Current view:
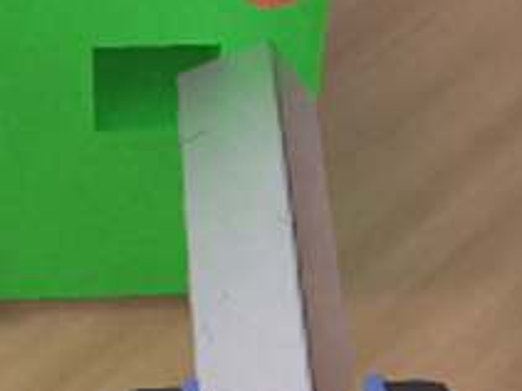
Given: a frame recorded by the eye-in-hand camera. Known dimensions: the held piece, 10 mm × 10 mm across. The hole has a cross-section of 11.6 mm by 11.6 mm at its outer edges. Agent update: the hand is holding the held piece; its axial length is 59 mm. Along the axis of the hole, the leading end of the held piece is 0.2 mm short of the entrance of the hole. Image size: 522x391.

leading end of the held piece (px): (245, 89)
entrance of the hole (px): (155, 89)
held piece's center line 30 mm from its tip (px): (273, 364)
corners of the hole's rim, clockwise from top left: (91, 47), (221, 43), (216, 129), (94, 132)
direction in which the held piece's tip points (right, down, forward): [-0.03, -0.78, 0.63]
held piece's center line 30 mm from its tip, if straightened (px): (273, 364)
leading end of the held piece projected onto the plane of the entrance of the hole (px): (245, 88)

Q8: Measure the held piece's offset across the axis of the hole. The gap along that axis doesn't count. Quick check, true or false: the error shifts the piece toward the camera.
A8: False

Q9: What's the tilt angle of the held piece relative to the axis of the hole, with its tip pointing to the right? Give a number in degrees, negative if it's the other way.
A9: 0

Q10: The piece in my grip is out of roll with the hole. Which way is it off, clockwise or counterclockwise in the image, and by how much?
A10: Counterclockwise, by 29°.

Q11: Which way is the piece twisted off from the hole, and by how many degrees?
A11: Counterclockwise, 29°

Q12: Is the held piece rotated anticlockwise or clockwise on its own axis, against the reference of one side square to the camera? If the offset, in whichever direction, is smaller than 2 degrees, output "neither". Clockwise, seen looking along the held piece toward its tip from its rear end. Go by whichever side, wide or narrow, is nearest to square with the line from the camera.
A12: anticlockwise
